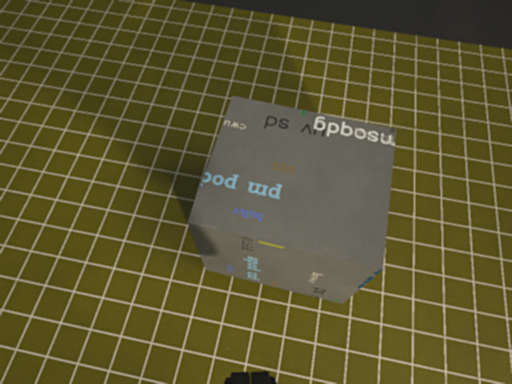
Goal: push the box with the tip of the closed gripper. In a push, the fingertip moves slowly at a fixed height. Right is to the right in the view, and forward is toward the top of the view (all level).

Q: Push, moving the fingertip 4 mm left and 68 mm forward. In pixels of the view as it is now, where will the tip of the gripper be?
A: [241, 217]

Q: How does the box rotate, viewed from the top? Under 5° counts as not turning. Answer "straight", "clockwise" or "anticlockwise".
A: clockwise
